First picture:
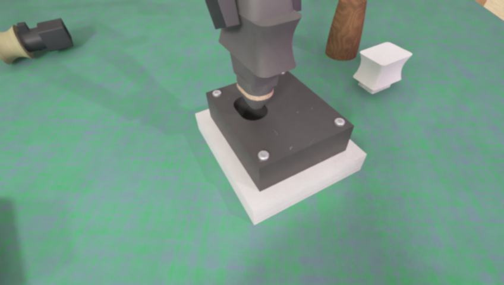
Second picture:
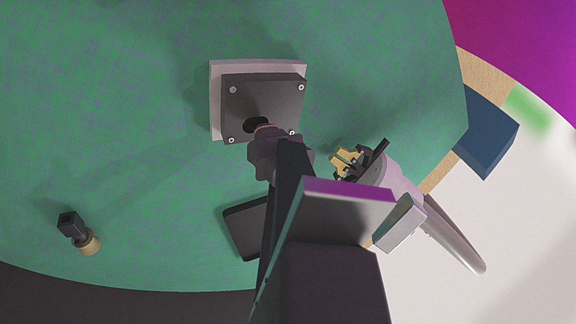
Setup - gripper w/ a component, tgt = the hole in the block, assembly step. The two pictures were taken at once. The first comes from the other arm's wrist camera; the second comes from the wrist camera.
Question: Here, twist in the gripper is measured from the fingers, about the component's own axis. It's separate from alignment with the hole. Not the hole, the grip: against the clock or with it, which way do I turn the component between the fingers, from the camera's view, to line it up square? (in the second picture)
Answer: with
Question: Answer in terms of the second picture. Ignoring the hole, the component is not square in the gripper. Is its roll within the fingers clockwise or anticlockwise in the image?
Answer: Anticlockwise
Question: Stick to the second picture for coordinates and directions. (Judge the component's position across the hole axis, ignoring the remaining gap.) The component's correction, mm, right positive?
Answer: -4.1 mm
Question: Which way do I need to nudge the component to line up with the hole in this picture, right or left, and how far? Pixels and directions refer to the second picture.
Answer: Left, 4.1 mm
